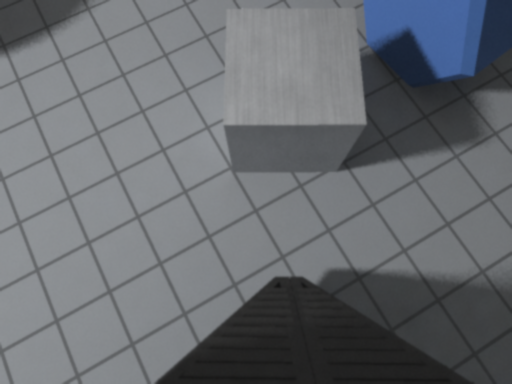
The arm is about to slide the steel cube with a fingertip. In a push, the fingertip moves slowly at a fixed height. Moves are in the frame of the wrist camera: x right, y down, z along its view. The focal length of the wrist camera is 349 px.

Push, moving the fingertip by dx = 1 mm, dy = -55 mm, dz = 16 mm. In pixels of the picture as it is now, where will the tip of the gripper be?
[286, 136]

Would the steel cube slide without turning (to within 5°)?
Yes
